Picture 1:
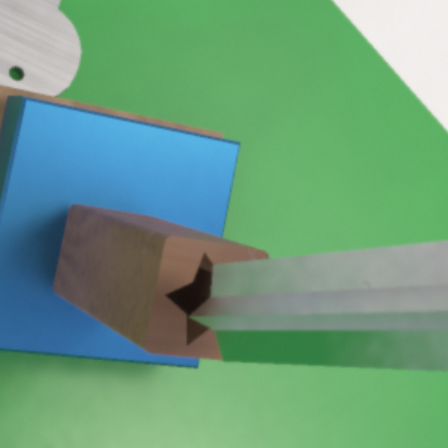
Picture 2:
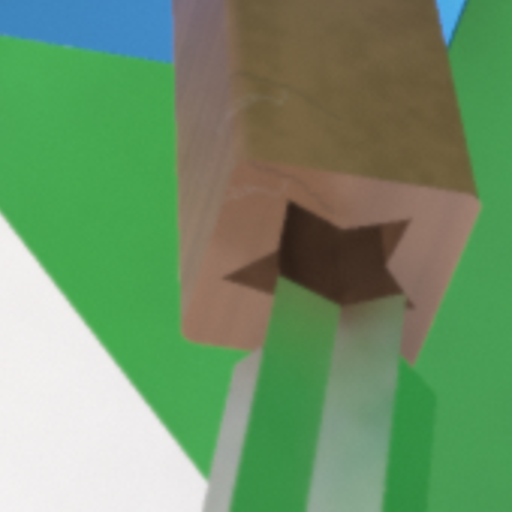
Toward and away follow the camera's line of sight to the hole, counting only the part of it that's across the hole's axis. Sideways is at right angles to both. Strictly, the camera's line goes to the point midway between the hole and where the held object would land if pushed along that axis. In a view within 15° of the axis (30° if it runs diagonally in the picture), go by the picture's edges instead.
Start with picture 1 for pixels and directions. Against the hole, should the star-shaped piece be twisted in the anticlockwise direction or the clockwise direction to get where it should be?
clockwise
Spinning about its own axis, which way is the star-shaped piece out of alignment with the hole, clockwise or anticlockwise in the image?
It's out anticlockwise.
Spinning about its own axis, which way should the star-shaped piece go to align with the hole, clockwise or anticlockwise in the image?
It should go clockwise.
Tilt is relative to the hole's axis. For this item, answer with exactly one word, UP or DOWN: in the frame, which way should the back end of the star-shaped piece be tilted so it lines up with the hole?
DOWN
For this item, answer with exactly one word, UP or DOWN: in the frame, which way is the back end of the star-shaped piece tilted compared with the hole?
UP
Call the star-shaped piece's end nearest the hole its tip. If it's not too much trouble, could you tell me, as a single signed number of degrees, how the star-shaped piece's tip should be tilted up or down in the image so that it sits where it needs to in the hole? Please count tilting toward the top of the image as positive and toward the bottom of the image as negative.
+14°
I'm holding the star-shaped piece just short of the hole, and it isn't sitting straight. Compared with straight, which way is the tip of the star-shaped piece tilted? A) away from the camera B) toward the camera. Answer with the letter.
B
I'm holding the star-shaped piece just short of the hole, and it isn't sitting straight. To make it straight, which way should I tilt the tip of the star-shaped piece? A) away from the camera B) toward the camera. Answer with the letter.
A
